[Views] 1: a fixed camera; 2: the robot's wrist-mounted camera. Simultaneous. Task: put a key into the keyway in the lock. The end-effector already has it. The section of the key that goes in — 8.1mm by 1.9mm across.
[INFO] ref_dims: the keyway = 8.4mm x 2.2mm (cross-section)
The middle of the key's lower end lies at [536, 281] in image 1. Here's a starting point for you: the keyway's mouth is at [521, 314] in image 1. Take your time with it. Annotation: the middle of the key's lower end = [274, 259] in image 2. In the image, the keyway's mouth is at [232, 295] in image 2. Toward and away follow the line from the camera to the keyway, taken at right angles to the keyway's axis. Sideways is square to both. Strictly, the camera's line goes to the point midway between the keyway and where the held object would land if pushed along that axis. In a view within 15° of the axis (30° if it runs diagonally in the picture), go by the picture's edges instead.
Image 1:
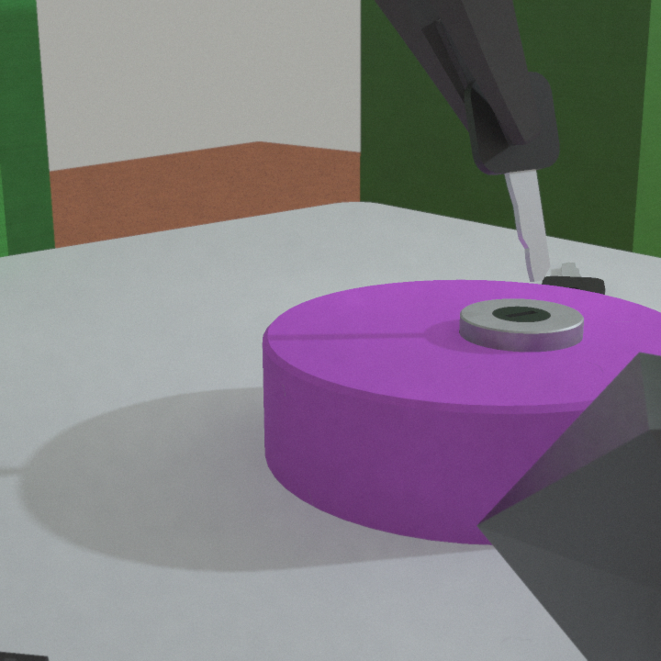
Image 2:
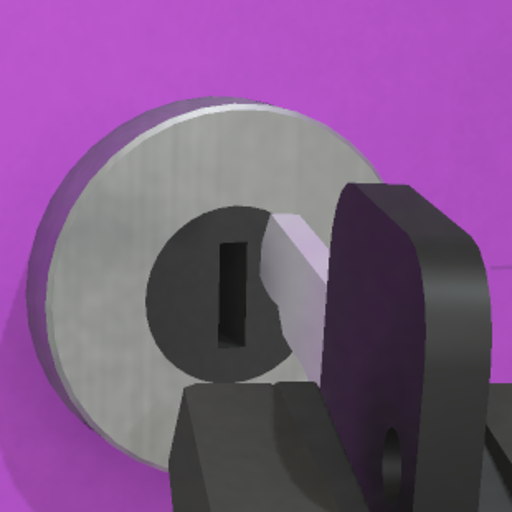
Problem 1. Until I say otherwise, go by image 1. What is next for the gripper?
Swing the key's back end 11 deg to the right and 13 deg nearer to the camera, pivoting on its tip. Shift the key 3.2 mm to the left and 3.0 mm nearer to the camera. Then push it straight in.
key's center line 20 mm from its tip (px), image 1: [524, 199]
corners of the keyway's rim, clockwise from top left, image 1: [504, 315], [532, 310], [537, 313], [510, 317]
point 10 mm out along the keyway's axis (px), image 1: [523, 274]
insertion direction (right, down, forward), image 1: [0.01, 0.96, 0.29]
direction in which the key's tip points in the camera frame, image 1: [0.16, 0.99, 0.04]
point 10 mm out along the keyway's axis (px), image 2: [292, 325]
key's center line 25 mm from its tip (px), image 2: [341, 354]
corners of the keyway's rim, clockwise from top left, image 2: [219, 243], [247, 241], [244, 346], [217, 348]
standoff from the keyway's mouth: 7.7 mm
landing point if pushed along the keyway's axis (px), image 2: [229, 239]
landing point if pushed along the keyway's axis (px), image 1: [534, 311]
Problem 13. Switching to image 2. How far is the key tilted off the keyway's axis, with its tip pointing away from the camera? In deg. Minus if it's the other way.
15
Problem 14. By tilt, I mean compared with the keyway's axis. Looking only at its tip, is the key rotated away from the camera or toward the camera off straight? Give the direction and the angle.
Away from the camera, 15°
